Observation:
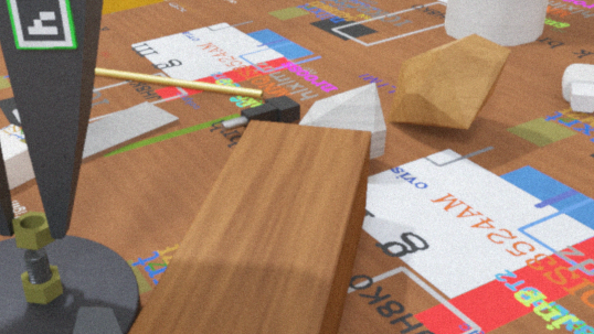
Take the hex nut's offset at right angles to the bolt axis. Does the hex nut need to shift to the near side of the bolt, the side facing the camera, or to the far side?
near

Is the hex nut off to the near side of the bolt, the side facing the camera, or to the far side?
far

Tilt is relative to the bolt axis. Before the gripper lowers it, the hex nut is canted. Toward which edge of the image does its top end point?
Right

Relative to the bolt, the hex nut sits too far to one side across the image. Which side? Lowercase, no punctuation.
right

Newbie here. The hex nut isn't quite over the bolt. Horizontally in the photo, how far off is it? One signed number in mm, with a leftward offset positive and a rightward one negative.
-1.1 mm
